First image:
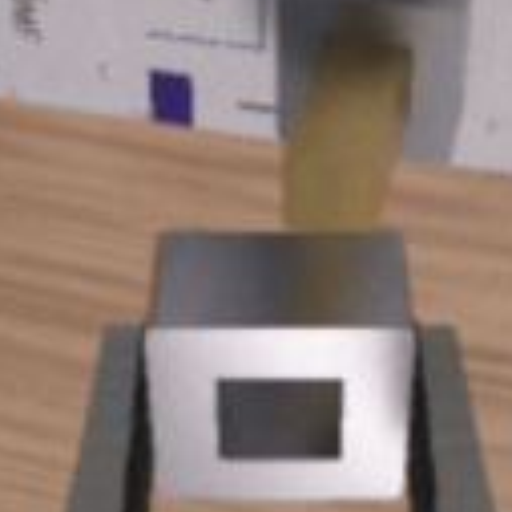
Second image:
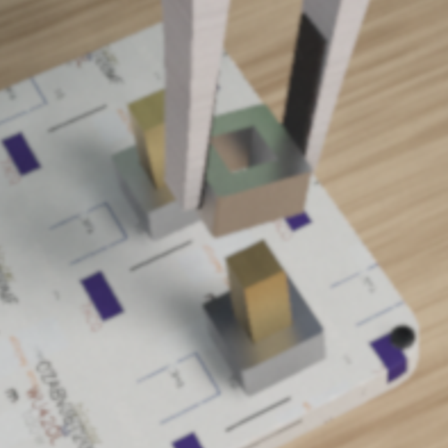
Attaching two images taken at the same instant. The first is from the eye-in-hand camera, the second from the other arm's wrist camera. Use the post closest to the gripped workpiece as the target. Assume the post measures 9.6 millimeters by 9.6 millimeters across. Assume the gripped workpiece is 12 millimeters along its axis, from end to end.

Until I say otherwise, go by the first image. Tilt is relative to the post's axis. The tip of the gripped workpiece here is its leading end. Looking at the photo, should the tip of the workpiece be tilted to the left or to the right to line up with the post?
To the right.
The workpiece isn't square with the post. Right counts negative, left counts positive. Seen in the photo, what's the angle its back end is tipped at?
-13°
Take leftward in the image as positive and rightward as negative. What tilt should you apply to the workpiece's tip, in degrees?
-13°
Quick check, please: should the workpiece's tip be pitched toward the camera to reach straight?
Yes
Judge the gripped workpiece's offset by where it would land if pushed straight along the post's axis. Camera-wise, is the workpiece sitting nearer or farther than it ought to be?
nearer
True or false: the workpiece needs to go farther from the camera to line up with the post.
True
